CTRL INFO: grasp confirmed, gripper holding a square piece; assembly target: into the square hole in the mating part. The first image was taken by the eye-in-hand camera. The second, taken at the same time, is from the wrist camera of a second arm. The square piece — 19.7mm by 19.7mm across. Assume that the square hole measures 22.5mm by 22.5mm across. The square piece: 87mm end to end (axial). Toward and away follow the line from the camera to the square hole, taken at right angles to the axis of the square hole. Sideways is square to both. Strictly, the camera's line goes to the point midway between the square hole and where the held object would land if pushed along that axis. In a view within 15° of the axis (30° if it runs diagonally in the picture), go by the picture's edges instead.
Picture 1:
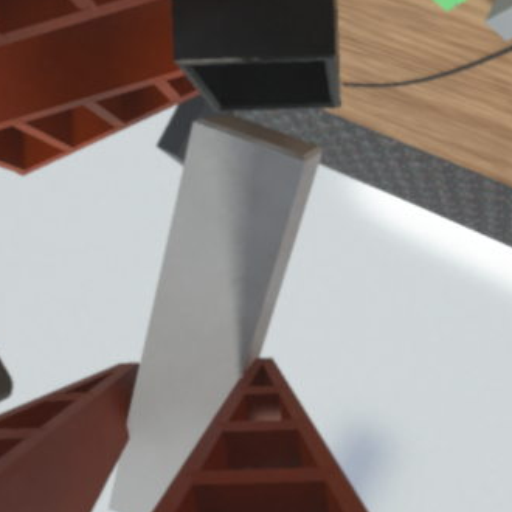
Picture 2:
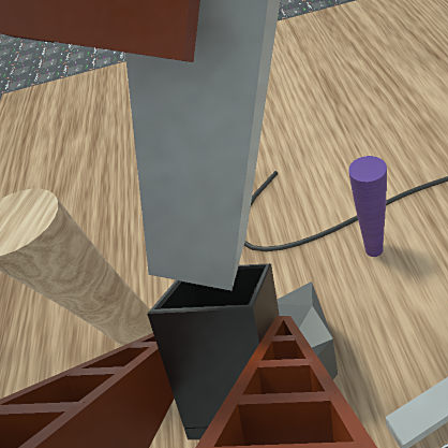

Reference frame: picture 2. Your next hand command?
Swing the square piece's rear end 10° left and 27° farther from the camera, pivoting on its tip. Shift the square piece 2 mm right. Then slide it straight in.
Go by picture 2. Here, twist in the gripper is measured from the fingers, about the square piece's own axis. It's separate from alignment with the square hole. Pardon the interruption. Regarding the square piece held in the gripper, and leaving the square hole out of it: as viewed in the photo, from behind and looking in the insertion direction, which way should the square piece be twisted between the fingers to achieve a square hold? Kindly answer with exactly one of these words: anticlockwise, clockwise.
clockwise
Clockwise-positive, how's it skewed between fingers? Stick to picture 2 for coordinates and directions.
-5°
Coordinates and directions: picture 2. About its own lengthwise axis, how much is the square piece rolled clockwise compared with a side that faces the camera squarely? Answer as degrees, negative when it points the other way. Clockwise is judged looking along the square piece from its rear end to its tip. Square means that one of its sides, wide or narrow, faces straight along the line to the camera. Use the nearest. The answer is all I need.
+13
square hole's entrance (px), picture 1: (267, 88)
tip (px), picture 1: (265, 133)
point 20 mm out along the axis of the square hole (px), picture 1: (271, 197)
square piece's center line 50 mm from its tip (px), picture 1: (203, 365)
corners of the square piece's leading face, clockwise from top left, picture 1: (200, 118), (232, 114), (319, 145), (303, 155)
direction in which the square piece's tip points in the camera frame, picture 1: [0.32, -0.88, -0.36]
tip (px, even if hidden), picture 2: (201, 256)
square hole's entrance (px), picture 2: (215, 285)
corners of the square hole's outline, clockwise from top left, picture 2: (189, 269), (263, 265), (246, 303), (157, 307)
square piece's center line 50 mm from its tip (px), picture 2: (208, 61)
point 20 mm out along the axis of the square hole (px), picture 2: (199, 214)
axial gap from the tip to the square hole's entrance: 9 mm
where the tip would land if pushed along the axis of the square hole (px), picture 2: (208, 286)
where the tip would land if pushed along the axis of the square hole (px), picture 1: (263, 84)
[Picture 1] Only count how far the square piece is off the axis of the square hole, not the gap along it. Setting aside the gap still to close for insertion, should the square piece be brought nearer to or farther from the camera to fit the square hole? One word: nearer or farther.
farther
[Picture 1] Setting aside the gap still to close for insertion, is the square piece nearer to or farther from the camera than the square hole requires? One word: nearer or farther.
nearer
